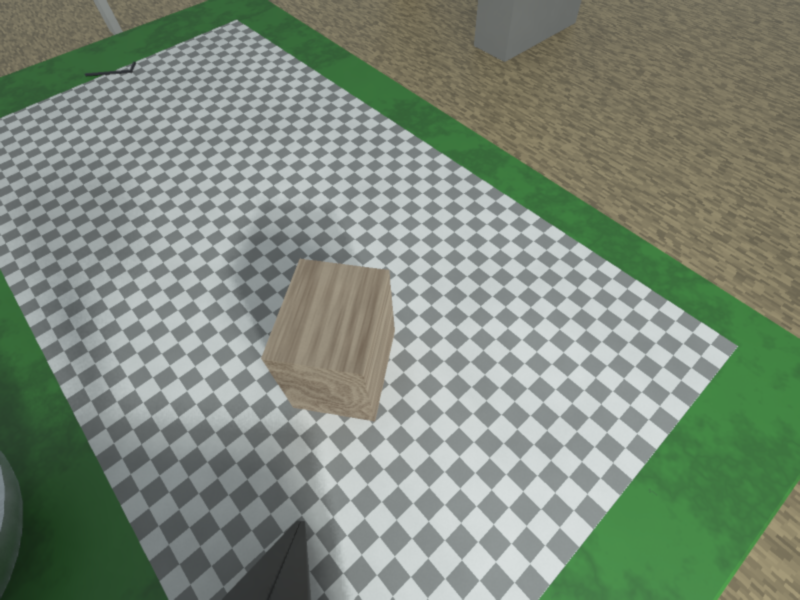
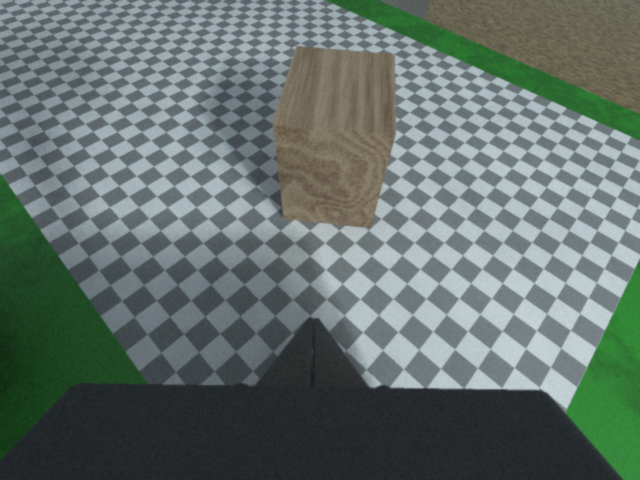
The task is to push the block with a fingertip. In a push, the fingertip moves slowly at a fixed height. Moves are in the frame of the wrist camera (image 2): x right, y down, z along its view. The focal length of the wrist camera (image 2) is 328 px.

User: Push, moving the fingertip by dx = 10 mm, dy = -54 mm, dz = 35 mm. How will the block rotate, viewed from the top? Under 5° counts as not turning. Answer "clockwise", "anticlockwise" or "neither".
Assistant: neither
